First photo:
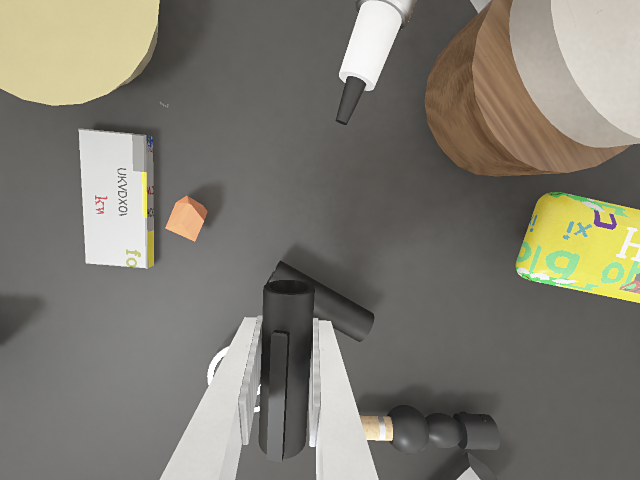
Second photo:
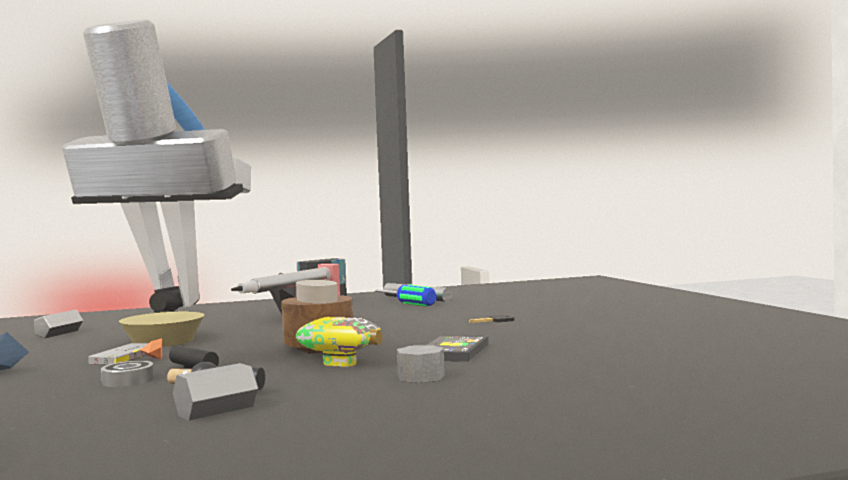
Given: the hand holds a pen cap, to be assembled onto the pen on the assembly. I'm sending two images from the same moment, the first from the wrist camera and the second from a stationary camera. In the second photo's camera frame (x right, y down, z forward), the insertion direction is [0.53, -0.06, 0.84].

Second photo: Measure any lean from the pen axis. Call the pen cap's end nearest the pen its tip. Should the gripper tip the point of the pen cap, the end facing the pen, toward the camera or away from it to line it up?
Toward the camera
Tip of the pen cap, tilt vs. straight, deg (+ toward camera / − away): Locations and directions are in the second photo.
-17°
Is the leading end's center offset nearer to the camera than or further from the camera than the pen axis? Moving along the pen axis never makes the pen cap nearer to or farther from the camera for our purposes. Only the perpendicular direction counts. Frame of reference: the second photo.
Nearer
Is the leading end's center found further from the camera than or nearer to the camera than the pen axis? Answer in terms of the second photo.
Nearer
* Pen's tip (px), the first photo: (341, 122)
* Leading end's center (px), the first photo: (289, 286)
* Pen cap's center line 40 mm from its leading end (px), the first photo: (283, 419)
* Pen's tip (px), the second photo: (232, 289)
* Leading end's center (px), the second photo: (192, 295)
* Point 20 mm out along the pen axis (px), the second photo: (213, 292)
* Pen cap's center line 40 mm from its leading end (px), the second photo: (162, 301)
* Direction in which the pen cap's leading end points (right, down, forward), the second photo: [0.26, -0.03, 0.97]
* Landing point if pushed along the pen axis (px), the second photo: (234, 288)
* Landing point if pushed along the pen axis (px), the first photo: (350, 125)
